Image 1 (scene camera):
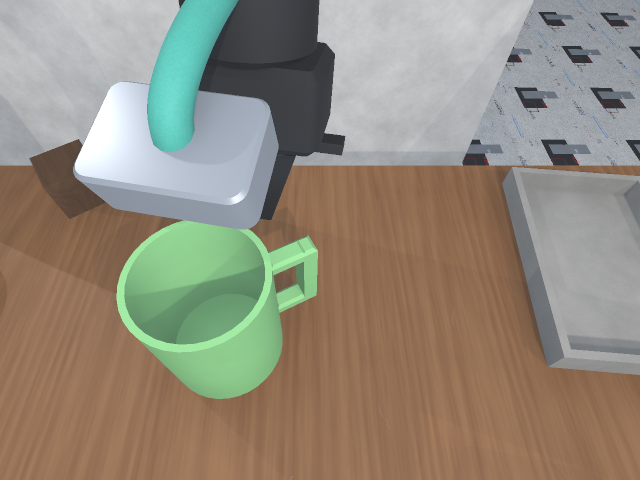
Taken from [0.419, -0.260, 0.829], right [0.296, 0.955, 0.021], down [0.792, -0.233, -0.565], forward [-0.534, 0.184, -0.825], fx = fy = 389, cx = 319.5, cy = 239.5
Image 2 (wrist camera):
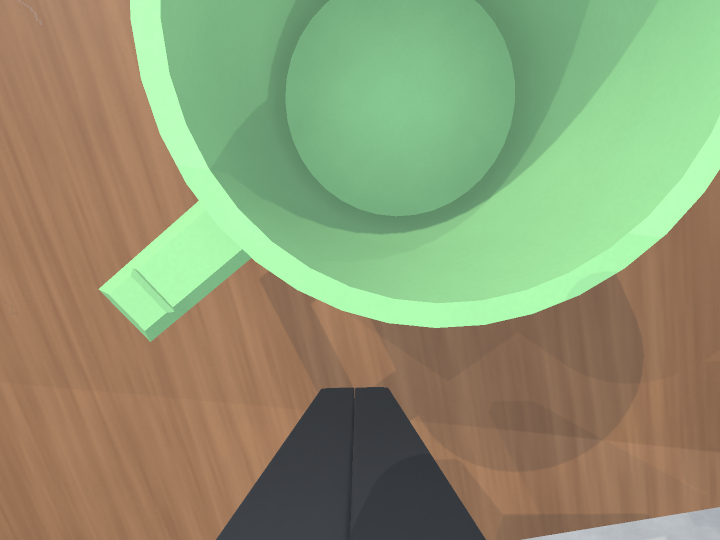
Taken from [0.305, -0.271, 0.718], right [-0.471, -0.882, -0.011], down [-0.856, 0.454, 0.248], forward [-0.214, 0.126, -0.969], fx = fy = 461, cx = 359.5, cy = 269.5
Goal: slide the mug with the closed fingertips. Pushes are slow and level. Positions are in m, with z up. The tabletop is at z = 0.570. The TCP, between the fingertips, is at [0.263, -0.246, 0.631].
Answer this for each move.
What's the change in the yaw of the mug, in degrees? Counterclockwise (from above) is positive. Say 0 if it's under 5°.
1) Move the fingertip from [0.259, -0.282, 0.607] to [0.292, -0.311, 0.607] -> 26
